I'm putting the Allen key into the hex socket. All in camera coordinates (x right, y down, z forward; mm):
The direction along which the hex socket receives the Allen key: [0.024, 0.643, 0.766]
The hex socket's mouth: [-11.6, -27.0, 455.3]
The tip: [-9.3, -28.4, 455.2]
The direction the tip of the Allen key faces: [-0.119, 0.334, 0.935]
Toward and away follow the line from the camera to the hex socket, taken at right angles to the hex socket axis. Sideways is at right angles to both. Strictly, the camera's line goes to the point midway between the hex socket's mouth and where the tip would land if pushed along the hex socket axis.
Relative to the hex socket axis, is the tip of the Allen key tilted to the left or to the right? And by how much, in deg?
left, 7 deg
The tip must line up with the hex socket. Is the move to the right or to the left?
left
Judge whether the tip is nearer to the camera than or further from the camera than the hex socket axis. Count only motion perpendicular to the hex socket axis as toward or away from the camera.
further
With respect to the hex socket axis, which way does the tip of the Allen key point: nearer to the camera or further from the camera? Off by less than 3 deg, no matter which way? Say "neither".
further
